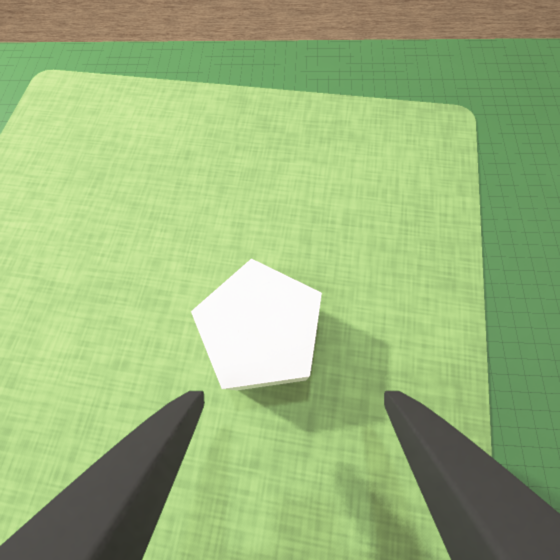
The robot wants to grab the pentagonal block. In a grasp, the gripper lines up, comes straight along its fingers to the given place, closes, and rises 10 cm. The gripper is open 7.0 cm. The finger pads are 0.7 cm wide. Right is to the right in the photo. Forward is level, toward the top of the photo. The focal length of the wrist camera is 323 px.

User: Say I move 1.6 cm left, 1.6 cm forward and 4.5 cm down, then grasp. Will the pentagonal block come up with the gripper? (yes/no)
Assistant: yes

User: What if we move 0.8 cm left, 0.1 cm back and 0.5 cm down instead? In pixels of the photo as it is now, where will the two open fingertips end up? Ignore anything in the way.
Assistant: (186, 400) and (359, 400)
